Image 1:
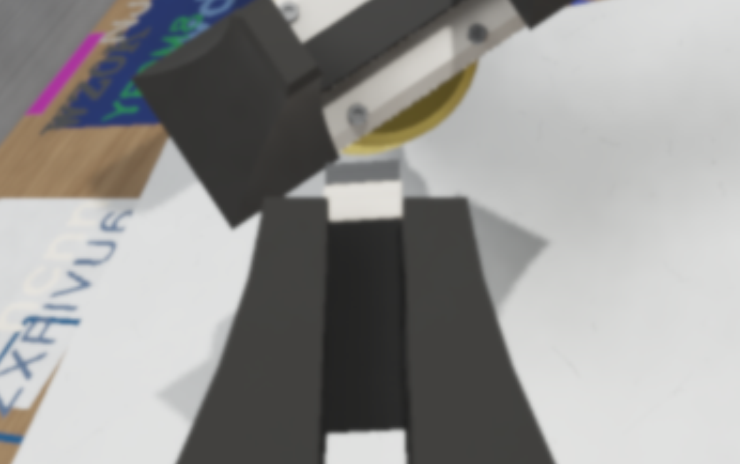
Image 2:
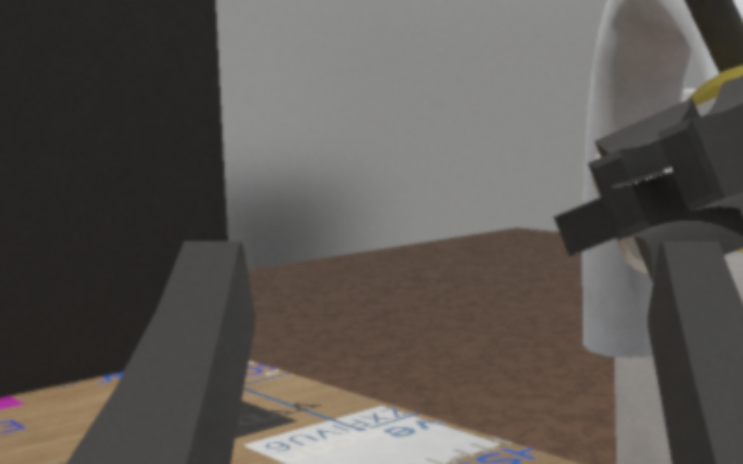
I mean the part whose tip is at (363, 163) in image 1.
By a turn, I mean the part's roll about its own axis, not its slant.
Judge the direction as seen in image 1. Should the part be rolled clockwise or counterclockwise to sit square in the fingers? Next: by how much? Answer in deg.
clockwise, 5 degrees
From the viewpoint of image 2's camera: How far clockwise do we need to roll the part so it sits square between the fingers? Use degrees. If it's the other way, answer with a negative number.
-5
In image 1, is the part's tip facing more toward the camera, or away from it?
away
